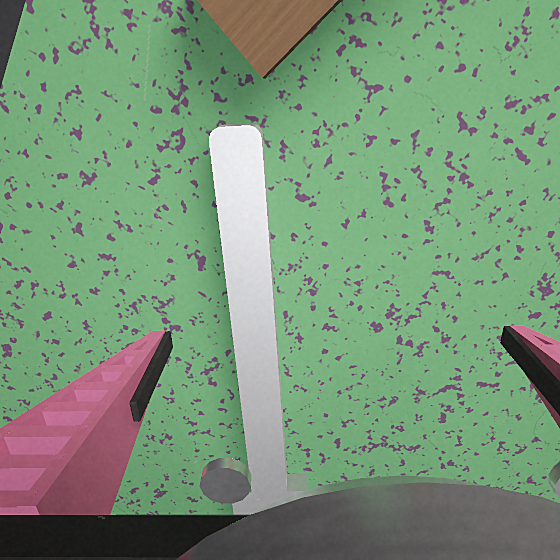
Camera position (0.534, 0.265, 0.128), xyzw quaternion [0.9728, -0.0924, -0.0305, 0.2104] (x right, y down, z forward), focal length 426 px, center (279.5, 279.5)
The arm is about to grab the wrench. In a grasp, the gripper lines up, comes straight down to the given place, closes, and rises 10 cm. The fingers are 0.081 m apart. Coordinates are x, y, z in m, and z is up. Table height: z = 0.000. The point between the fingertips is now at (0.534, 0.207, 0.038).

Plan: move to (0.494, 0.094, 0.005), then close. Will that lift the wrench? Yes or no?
Yes

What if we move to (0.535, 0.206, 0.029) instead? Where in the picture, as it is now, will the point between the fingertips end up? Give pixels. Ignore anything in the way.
(333, 322)
